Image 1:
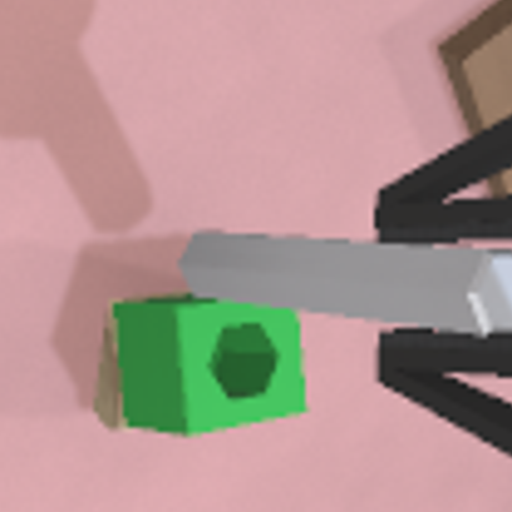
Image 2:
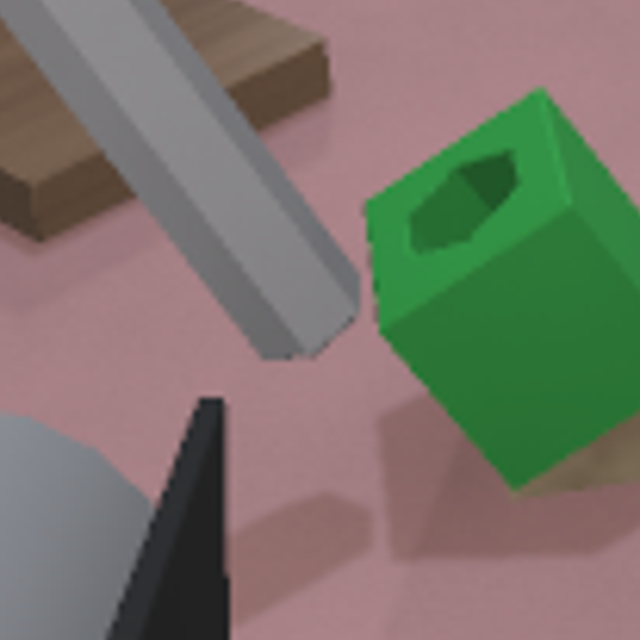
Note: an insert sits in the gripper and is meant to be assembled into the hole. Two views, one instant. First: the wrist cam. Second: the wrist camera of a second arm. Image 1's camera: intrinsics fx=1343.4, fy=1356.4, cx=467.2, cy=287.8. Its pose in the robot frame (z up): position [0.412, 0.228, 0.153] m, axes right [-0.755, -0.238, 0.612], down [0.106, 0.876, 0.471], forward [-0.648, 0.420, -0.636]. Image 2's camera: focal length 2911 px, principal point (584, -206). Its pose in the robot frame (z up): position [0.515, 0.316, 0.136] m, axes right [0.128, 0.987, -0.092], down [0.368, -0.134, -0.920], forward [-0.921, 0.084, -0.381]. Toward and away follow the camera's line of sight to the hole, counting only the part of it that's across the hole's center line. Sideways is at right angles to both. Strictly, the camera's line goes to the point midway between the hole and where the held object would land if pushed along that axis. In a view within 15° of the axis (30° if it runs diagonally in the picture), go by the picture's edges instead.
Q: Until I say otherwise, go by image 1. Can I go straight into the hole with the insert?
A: No. Swing the insert's tail end 4° up in the image, pivoting on its tip. Turn it 6° counterclockwise, as seen from its tail end. Move the insert 13 mm down in the image and 6 mm farther from the camera. Then guide it straight in.
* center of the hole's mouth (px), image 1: (245, 360)
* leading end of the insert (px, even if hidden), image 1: (207, 263)
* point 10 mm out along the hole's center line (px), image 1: (284, 363)
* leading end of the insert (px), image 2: (317, 324)
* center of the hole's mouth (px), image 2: (460, 201)
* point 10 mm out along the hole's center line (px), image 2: (386, 111)
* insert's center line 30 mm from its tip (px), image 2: (98, 32)
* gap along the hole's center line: 0 mm
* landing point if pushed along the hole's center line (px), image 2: (319, 327)
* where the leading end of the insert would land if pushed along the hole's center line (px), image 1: (206, 263)
